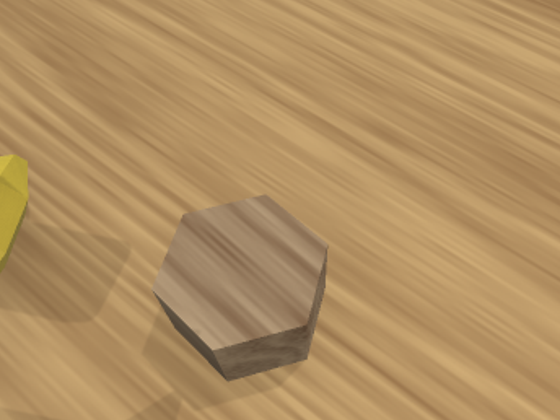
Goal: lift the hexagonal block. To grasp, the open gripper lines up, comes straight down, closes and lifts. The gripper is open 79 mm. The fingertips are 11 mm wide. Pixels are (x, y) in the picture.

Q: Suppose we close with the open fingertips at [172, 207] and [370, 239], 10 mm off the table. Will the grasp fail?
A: Yes.
